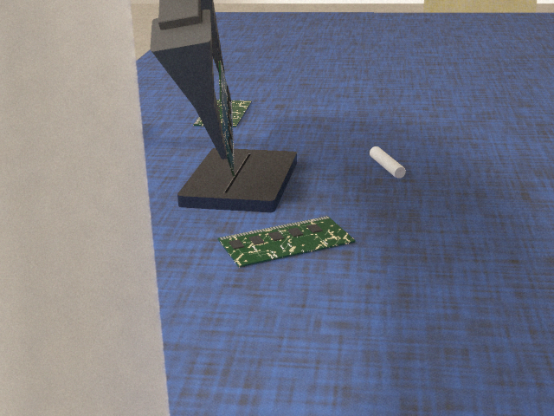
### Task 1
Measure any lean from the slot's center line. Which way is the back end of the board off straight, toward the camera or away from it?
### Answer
Toward the camera, by 25°.
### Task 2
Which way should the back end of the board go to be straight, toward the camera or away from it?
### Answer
Away from the camera, by 25°.
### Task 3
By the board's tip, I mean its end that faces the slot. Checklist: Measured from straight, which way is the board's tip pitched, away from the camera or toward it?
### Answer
The tip is pitched 25° away from the camera.
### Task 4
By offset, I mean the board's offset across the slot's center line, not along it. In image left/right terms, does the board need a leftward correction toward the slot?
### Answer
No
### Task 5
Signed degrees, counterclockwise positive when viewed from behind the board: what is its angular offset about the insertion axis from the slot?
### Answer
+12
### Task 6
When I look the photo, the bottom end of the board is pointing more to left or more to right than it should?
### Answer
right
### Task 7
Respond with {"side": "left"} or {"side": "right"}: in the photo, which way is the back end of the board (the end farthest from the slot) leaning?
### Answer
{"side": "left"}
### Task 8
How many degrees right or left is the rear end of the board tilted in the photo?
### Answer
10° left.
